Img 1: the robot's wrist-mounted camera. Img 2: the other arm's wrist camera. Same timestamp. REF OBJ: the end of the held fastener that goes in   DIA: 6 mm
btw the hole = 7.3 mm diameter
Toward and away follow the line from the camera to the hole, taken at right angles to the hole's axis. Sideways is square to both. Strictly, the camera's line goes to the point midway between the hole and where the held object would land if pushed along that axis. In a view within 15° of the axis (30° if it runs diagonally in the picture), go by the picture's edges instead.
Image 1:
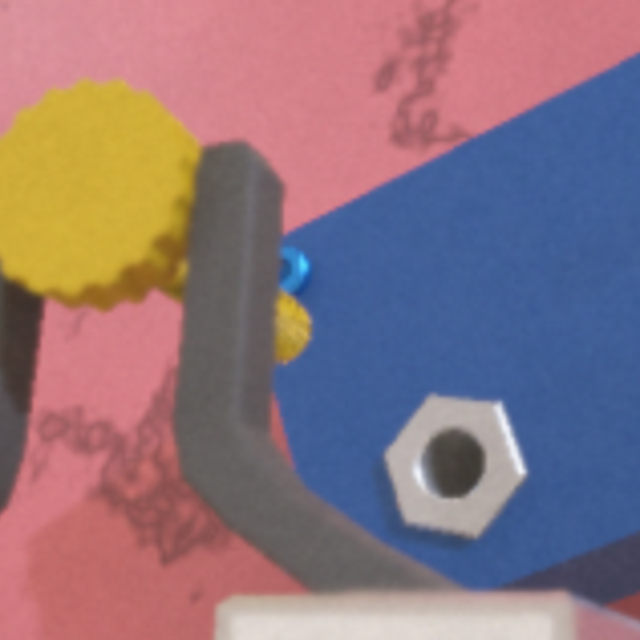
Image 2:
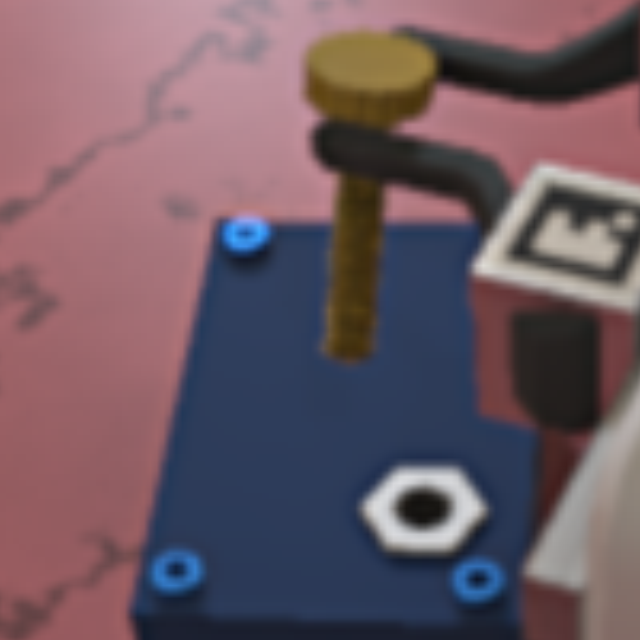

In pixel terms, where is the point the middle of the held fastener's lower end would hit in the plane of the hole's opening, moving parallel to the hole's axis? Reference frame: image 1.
(412, 409)
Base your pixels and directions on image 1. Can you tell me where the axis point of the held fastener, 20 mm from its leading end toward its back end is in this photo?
(194, 267)
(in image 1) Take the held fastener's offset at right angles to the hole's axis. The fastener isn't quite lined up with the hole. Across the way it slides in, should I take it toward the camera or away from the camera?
toward
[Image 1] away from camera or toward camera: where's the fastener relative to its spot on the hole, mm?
away from camera, 6.8 mm
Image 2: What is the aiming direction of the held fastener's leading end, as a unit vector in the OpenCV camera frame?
[-0.05, 0.86, 0.50]
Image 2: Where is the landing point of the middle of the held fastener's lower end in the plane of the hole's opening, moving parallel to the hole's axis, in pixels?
(365, 518)
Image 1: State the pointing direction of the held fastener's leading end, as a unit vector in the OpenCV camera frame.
[0.31, 0.32, 0.90]
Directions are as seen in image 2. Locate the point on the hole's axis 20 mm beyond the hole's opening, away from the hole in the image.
(415, 393)
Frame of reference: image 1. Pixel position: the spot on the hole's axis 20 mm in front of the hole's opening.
(367, 418)
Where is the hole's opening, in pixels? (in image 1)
(450, 463)
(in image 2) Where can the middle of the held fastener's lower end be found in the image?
(349, 350)
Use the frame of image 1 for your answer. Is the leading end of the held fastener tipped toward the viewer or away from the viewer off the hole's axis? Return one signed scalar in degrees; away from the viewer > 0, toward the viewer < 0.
11
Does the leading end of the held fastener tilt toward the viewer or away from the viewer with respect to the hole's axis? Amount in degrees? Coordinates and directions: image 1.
11° away
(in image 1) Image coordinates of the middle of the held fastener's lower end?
(280, 331)
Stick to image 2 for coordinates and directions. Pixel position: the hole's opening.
(423, 507)
